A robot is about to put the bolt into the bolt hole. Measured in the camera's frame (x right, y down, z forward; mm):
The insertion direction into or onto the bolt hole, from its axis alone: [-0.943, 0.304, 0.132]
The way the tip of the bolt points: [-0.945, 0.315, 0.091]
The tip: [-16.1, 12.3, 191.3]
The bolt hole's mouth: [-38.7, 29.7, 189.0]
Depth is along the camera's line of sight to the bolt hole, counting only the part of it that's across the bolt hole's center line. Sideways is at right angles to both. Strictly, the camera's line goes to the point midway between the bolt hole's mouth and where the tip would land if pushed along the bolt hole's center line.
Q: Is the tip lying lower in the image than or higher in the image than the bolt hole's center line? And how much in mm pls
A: 10 mm higher

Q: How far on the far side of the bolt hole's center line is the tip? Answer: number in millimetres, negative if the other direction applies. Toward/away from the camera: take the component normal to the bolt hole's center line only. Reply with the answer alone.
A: 5

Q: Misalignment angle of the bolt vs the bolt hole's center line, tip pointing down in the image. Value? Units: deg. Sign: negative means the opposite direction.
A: 1

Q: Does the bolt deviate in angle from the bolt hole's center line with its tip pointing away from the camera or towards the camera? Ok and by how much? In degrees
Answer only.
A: 2° towards
